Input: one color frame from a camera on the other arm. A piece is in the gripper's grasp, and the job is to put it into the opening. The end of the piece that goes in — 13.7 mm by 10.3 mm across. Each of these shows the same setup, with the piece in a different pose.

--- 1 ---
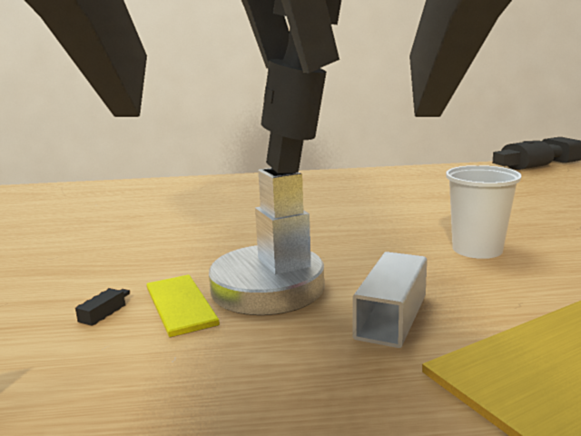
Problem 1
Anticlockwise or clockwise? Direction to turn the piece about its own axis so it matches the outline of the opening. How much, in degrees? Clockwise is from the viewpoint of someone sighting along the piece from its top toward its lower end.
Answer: 0°

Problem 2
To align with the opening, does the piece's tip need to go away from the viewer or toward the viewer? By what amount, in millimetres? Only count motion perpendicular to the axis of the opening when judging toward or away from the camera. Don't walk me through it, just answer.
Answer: 1.8 mm away

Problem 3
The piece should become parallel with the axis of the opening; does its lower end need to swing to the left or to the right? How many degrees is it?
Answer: 11° right

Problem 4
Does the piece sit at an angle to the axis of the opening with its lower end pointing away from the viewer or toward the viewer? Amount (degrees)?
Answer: 3° away

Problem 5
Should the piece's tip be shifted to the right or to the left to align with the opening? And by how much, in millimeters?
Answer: 1.0 mm left

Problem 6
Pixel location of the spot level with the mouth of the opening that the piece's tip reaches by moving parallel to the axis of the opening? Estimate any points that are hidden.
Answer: (282, 172)

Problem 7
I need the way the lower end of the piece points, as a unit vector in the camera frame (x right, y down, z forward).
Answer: [-0.16, 0.92, 0.36]

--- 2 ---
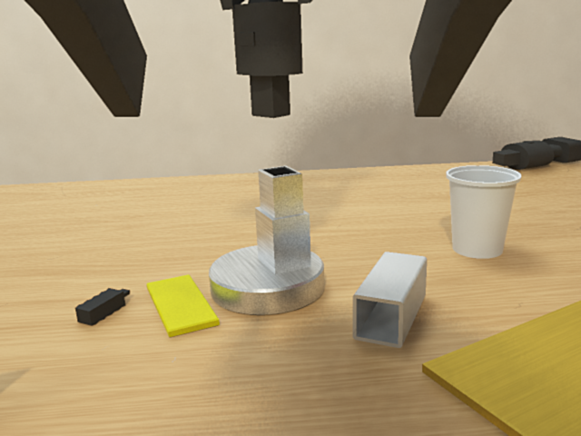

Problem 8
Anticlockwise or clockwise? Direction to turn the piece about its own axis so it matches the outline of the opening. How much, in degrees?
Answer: 22° clockwise

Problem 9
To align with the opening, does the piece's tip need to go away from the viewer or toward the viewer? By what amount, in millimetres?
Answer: 2.4 mm away

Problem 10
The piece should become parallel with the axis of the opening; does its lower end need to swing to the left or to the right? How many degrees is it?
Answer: 0°

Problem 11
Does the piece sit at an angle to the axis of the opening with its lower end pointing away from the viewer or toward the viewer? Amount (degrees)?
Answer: 0°

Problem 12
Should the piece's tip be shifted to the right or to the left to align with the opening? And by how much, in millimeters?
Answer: 2.6 mm right

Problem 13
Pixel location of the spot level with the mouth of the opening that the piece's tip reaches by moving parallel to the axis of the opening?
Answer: (274, 172)

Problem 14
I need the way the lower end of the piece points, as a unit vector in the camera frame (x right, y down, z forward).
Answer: [0.03, 0.95, 0.32]

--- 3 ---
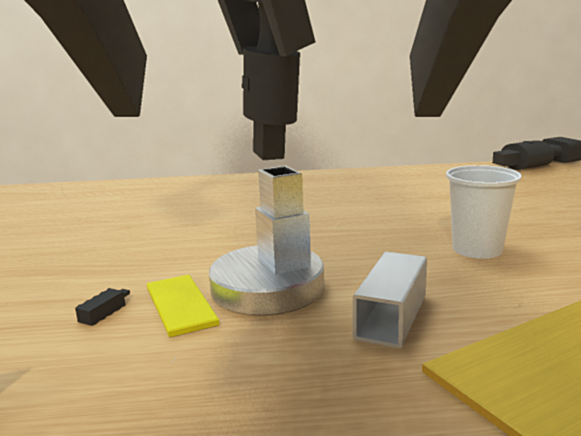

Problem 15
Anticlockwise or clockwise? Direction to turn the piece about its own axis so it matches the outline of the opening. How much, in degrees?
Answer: 3° anticlockwise

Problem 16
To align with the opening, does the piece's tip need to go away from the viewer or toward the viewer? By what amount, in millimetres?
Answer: 0.8 mm away

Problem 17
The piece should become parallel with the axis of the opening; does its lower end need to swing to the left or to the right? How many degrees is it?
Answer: 5° right

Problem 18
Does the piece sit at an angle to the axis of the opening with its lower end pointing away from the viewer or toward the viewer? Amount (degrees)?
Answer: 5° away

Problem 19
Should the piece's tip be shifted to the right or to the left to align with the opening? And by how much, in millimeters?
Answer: 4.7 mm right

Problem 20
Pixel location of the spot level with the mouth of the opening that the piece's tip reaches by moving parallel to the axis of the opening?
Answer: (269, 172)

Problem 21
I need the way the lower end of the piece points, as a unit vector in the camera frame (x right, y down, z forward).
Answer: [-0.05, 0.92, 0.39]

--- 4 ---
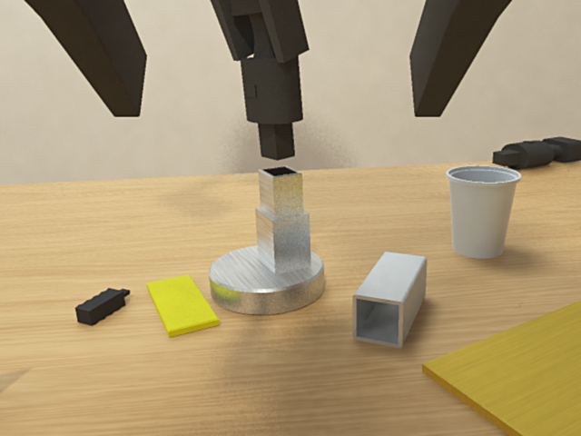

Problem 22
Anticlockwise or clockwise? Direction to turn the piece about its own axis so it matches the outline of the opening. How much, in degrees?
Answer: 12° clockwise

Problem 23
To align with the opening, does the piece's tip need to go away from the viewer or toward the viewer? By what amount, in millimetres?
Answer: 12.4 mm toward

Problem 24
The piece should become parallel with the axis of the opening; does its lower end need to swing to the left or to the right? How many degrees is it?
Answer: 3° left

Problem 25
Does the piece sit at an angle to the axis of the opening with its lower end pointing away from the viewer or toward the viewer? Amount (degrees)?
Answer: 1° away

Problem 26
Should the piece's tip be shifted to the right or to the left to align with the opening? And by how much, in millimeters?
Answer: 0.5 mm right

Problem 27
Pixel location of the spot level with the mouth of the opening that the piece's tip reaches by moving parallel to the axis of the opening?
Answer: (278, 165)

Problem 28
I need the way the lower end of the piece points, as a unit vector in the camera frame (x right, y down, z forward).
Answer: [0.08, 0.94, 0.33]

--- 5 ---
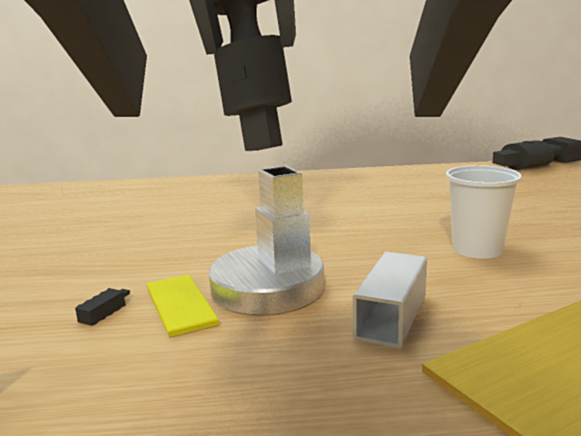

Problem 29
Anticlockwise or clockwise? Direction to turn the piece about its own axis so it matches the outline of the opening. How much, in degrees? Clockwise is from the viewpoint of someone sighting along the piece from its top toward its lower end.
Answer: 37° clockwise

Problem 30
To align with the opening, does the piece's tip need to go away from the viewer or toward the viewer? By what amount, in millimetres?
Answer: 2.0 mm away

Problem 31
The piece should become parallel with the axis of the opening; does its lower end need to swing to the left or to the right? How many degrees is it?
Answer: 6° left

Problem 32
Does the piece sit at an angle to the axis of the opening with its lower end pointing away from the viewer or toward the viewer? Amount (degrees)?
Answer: 15° toward

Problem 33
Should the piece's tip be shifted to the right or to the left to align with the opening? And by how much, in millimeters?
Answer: 6.5 mm right

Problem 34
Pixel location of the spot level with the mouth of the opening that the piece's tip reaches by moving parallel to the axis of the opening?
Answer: (265, 172)

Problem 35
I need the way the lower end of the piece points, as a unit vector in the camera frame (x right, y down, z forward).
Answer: [0.16, 0.98, 0.07]

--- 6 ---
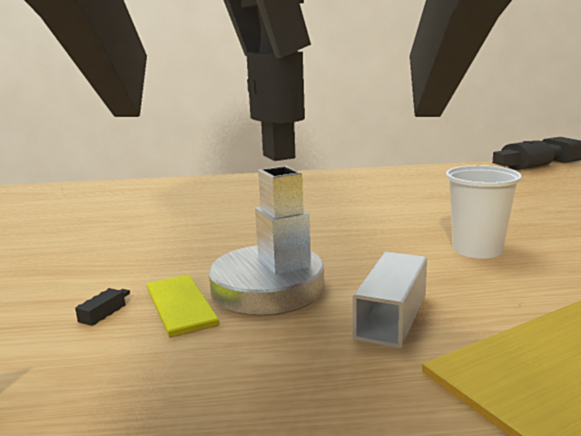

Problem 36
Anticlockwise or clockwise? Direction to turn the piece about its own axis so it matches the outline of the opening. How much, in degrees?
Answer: 0°

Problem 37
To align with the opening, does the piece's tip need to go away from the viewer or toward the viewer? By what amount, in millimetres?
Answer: 0.0 mm

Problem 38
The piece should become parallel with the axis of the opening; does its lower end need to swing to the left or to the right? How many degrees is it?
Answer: 0°

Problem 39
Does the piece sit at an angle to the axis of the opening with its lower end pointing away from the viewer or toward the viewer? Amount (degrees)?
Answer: 0°

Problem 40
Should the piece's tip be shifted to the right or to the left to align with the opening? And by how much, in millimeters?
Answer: 0.0 mm

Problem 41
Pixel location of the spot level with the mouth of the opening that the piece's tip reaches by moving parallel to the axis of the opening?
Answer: (279, 171)

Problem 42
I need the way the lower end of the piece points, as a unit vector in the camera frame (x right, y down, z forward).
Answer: [0.03, 0.95, 0.32]

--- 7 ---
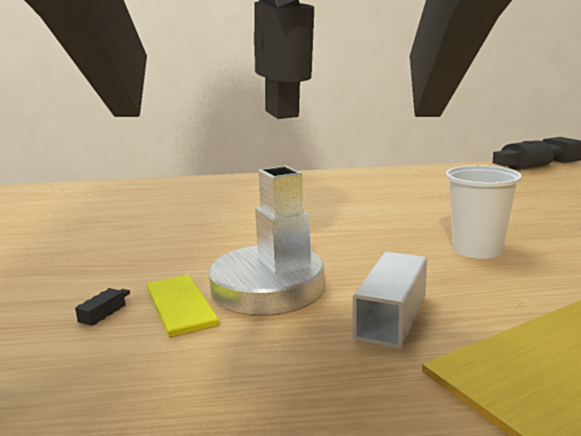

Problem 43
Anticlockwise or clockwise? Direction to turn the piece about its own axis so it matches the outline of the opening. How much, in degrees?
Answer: 1° clockwise

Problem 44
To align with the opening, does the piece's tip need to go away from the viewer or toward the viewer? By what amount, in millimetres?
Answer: 1.0 mm toward

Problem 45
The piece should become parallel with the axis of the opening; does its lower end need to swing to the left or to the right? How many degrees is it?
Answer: 3° right

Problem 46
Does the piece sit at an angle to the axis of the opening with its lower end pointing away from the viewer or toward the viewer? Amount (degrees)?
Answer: 8° away

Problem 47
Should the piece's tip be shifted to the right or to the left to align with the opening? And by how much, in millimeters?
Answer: 2.1 mm left

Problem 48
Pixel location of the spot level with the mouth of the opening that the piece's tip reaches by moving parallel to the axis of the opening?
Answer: (284, 170)

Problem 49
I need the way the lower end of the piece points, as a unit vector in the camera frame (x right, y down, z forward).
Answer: [-0.03, 0.90, 0.44]

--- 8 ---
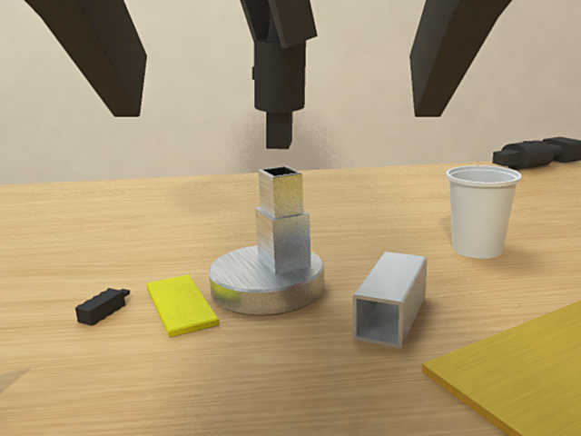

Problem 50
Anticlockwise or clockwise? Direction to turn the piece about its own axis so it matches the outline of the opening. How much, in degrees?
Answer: 30° anticlockwise

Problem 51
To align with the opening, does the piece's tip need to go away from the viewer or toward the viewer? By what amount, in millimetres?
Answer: 3.3 mm toward

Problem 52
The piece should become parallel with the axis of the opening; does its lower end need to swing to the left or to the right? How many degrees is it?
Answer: 3° right

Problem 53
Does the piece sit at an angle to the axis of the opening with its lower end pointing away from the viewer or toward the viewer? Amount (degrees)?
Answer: 2° away

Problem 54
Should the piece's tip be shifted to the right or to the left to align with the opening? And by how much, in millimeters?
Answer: 0.4 mm left

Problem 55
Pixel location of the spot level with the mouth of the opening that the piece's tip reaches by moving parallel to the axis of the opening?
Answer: (280, 169)

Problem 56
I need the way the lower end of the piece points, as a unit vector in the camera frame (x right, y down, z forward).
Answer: [-0.02, 0.94, 0.35]
